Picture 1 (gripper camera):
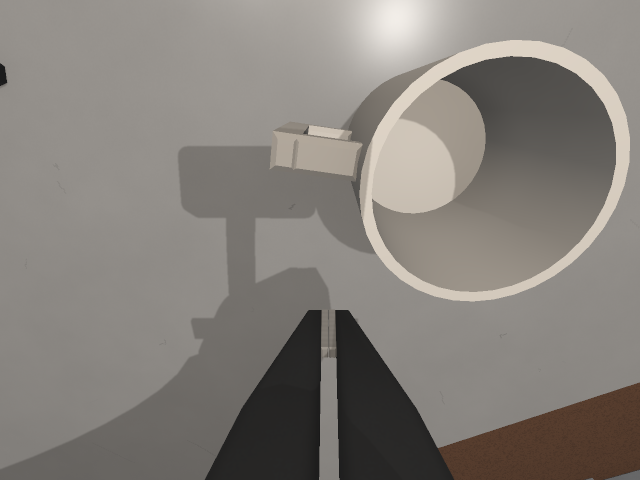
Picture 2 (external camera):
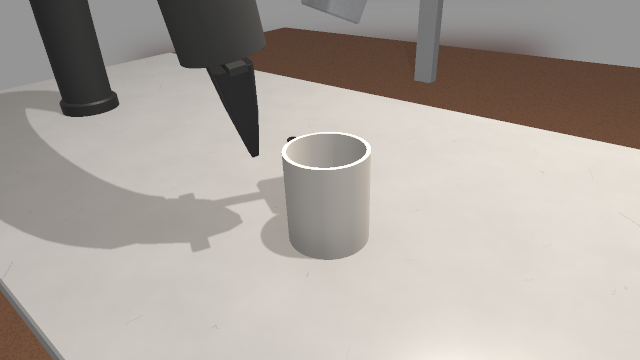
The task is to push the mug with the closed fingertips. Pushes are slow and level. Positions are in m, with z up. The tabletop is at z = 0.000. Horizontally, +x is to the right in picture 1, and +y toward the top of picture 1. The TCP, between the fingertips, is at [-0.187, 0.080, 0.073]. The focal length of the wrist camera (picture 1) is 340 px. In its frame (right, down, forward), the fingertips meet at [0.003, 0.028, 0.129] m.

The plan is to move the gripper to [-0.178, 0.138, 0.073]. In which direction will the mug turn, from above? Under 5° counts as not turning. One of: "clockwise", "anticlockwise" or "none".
clockwise

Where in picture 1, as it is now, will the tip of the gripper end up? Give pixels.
[358, 156]

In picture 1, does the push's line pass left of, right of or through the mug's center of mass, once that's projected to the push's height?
Left of it
